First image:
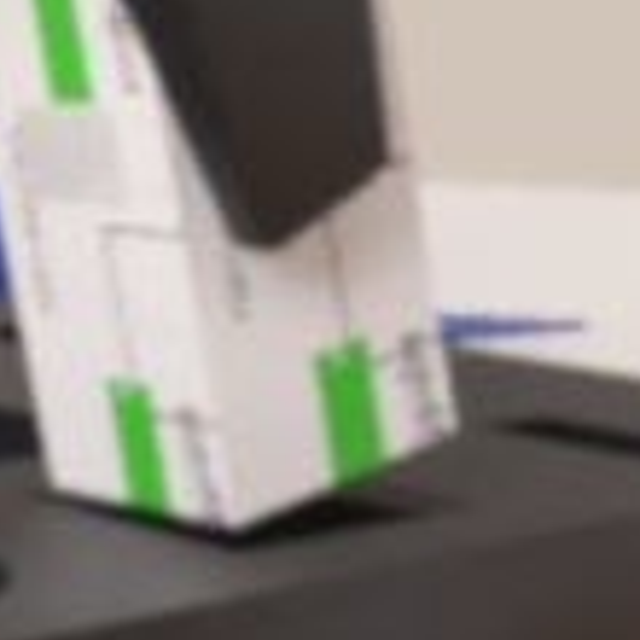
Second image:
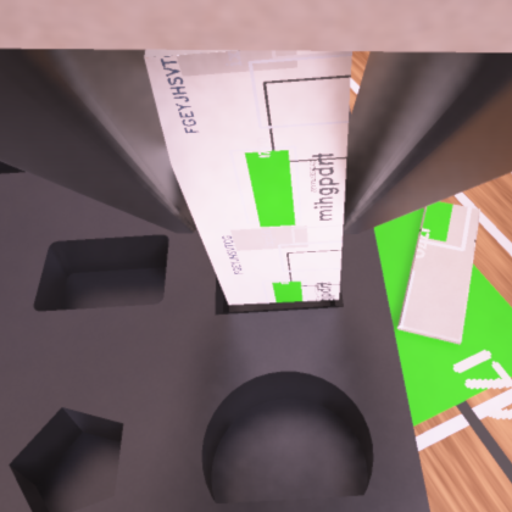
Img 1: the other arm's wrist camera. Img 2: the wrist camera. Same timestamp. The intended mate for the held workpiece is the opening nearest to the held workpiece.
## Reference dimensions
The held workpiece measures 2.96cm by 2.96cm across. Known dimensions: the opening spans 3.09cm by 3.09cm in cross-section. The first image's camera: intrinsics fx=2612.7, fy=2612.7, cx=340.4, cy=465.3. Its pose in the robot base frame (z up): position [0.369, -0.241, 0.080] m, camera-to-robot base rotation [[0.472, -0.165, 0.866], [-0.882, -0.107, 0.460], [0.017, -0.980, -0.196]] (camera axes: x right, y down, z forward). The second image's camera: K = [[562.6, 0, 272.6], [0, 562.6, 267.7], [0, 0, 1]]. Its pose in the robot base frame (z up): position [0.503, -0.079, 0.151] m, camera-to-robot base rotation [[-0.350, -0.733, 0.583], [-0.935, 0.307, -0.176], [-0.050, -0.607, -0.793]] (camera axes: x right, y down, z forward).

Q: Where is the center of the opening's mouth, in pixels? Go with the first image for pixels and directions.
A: (250, 499)

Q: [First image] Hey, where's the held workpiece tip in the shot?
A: (253, 458)

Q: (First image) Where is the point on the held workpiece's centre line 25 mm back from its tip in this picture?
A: (211, 222)

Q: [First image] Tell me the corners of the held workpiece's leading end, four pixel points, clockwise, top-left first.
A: (54, 485), (269, 400), (454, 430), (234, 525)

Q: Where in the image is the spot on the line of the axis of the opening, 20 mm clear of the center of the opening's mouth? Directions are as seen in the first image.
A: (252, 308)

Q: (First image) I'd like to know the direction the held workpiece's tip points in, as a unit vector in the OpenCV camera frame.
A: [0.16, 0.94, 0.30]

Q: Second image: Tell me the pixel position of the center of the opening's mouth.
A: (276, 260)

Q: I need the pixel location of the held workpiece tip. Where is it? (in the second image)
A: (282, 253)

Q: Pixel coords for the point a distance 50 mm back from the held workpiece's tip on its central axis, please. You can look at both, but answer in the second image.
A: (264, 139)

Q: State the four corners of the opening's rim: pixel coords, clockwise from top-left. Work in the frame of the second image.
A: (223, 223), (324, 217), (335, 301), (222, 308)

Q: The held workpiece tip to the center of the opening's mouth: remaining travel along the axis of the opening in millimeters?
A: 4.8 mm

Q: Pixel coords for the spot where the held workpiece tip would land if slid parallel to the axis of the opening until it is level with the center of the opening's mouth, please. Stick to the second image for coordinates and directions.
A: (282, 263)

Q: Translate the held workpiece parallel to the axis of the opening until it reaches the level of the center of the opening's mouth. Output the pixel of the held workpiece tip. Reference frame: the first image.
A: (252, 504)

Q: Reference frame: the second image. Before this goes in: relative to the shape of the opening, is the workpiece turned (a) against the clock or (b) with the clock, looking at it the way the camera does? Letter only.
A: b

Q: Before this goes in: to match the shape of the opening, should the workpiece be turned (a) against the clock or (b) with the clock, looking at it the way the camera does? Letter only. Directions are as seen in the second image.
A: a

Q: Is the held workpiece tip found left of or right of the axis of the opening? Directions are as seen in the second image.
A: Right

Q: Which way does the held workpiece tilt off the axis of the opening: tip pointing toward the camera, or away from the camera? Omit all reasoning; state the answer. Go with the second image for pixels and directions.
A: Away

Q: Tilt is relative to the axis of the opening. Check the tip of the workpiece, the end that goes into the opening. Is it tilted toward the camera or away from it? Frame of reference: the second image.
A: Away from it

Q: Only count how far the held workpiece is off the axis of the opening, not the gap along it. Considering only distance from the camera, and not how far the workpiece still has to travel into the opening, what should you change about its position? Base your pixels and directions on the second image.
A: Move it farther from the camera

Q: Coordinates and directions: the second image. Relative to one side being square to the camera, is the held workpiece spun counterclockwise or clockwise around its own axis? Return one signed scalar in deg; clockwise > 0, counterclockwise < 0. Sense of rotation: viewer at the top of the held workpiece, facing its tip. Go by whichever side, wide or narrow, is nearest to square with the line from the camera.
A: 6

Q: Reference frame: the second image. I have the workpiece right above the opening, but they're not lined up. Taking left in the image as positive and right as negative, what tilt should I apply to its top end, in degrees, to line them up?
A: -3°

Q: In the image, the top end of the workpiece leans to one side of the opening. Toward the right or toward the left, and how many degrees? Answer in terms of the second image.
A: Toward the left, 3°

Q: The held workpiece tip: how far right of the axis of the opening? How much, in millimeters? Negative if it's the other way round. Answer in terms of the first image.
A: 0.2

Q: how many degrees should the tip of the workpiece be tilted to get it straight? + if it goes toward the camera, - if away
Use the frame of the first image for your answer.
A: +6°

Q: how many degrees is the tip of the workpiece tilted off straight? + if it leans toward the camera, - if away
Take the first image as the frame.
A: -6°
